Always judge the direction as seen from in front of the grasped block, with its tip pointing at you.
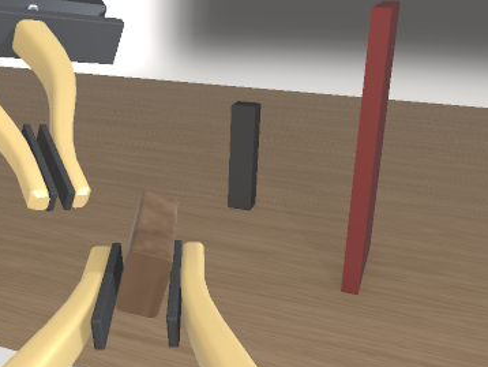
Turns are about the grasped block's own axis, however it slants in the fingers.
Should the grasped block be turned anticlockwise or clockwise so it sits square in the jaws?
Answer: Clockwise
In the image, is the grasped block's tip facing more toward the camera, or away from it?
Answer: Away
